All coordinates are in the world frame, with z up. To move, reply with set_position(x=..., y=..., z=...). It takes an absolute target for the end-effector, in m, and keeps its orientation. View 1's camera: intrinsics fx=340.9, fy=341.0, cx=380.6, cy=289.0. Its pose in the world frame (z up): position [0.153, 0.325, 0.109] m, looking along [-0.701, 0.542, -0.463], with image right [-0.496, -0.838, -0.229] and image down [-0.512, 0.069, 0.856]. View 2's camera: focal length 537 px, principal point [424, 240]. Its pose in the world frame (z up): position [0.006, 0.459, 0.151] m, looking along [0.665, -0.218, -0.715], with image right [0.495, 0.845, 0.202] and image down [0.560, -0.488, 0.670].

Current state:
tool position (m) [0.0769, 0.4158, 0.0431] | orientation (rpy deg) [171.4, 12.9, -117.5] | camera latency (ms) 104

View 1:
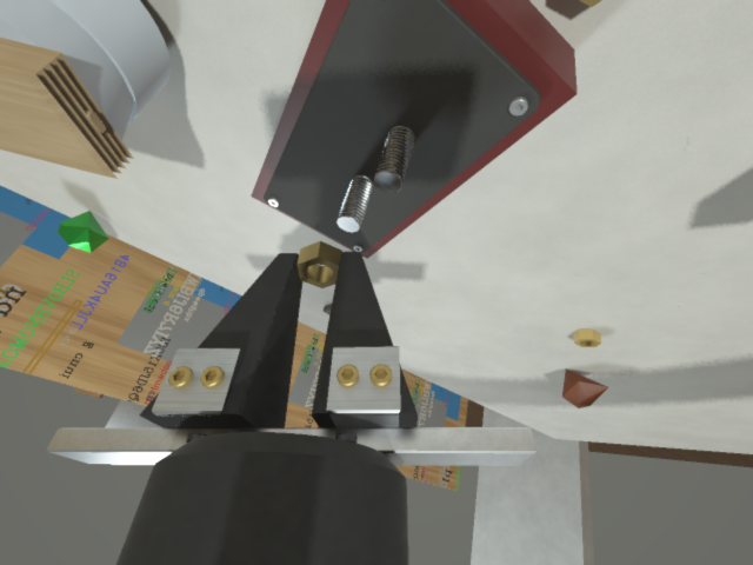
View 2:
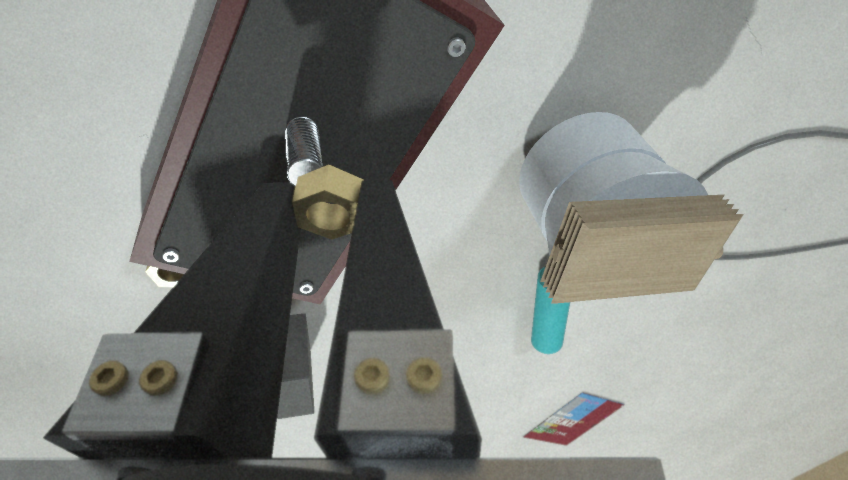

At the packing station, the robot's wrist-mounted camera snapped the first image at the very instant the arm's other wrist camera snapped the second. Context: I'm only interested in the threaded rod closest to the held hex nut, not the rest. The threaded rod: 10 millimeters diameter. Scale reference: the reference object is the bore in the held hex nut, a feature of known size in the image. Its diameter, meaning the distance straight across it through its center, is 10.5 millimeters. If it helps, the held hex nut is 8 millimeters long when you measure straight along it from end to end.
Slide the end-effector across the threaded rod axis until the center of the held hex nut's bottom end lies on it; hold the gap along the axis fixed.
set_position(x=0.0773, y=0.4077, z=0.0431)
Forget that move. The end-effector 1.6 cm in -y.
set_position(x=0.0769, y=0.3998, z=0.0431)
